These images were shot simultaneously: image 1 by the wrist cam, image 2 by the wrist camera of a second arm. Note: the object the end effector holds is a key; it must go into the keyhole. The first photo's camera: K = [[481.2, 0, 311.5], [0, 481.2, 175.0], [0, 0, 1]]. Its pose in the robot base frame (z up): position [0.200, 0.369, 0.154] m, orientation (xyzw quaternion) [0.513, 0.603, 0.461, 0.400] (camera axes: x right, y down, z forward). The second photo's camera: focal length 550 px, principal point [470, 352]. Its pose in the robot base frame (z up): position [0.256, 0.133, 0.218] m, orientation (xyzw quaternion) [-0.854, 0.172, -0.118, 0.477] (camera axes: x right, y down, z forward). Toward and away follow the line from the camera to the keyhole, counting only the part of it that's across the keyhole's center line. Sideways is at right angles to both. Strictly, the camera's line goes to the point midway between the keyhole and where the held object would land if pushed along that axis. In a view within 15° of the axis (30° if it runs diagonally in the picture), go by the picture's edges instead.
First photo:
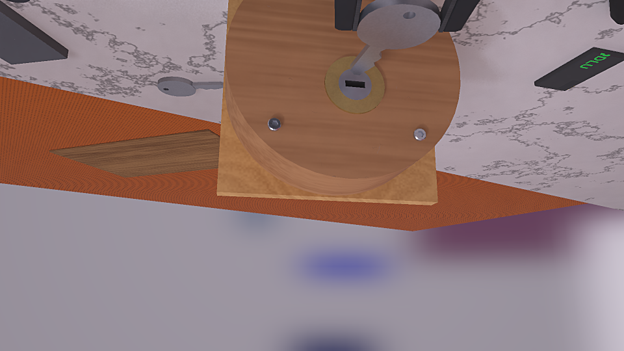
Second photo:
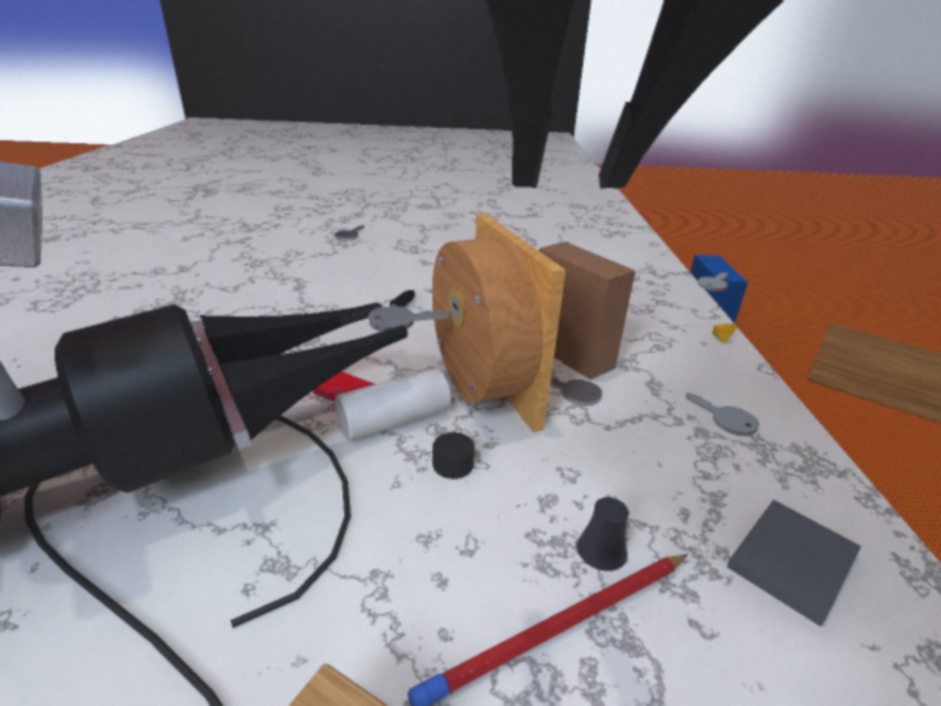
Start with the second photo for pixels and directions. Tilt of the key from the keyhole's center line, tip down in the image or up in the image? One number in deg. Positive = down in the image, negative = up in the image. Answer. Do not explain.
3
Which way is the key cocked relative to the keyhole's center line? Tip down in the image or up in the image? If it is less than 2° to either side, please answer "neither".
down
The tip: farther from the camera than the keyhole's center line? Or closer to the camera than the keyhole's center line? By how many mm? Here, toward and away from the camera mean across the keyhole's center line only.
1.6 mm farther
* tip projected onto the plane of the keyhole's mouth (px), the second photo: [455, 312]
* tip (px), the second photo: [450, 313]
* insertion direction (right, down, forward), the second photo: [0.92, -0.17, 0.35]
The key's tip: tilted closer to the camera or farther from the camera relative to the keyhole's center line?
closer
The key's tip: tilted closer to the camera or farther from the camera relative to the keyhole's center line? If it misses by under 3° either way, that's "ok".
closer
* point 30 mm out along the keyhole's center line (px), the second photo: [408, 313]
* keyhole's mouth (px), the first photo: [355, 84]
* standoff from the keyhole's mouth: 3.3 mm
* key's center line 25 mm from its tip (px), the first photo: [382, 41]
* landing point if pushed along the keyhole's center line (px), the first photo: [354, 75]
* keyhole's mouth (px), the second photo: [455, 306]
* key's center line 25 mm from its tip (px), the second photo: [410, 316]
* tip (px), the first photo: [356, 72]
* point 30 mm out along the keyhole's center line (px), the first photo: [377, 47]
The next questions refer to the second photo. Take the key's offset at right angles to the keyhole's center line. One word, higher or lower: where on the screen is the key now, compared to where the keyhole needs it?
lower
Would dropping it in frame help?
No
